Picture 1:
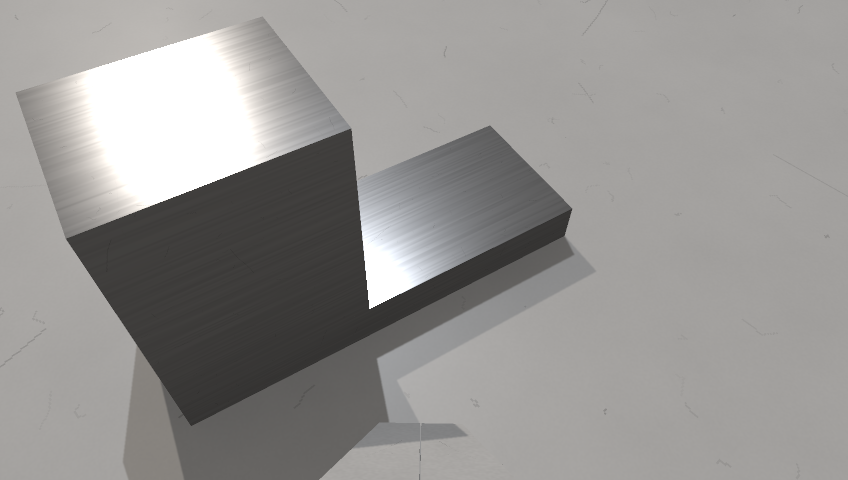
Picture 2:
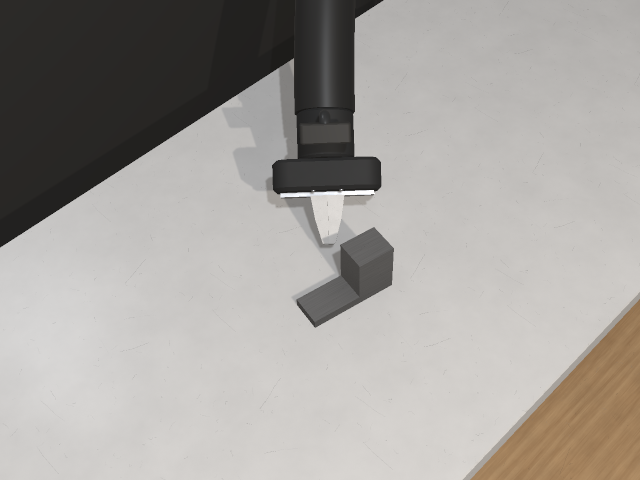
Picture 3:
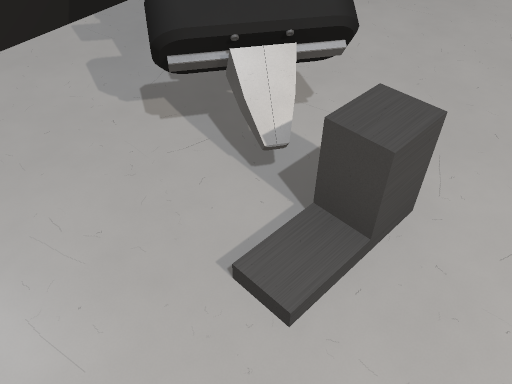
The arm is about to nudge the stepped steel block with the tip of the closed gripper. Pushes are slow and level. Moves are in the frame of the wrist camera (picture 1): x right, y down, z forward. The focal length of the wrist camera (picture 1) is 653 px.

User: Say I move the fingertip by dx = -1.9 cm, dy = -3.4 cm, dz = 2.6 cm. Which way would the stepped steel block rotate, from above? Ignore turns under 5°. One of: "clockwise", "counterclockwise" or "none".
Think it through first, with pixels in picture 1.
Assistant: The push goes from (420, 441) to (338, 262).
In picture 1, it goes mostly up.
The center of mass is at (272, 231). Projected to the push's height, it's at (275, 243).
The push's line passes right of the center of mass.
Pushing up, right of the center of mass, turns it counterclockwise.
Answer: counterclockwise

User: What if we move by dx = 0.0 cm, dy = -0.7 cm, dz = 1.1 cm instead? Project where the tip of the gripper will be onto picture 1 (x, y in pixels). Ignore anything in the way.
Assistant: (420, 389)

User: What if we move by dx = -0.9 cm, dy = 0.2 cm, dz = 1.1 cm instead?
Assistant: (379, 434)

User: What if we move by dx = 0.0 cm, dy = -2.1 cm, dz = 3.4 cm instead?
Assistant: (421, 312)

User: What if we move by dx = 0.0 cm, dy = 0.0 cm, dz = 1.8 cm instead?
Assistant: (420, 416)

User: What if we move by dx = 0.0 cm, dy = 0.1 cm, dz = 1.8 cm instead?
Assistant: (420, 420)
